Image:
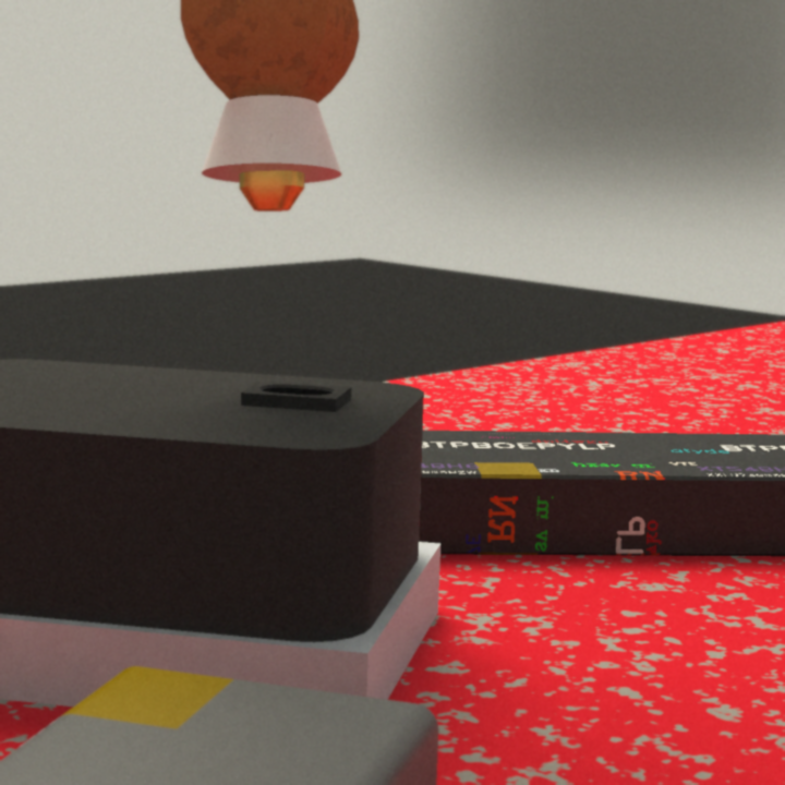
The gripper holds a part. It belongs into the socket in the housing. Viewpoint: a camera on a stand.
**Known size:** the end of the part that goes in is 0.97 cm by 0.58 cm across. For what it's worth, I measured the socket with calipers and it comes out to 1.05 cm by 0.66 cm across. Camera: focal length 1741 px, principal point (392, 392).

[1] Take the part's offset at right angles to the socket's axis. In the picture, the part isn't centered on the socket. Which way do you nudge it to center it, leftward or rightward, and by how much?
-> Rightward, 4 mm
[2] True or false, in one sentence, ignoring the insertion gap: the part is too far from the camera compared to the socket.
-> True, it is too far from the camera.
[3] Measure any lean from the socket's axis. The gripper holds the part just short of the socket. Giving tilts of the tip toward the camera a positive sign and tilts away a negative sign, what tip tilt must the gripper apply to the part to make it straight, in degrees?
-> -12°
